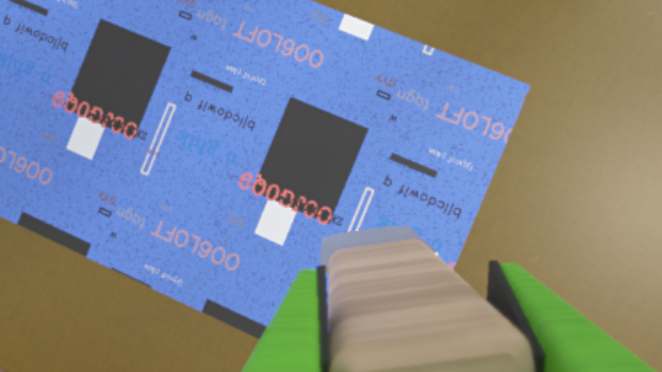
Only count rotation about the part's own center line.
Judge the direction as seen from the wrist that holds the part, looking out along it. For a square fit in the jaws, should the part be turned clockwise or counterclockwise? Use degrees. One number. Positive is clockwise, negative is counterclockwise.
6
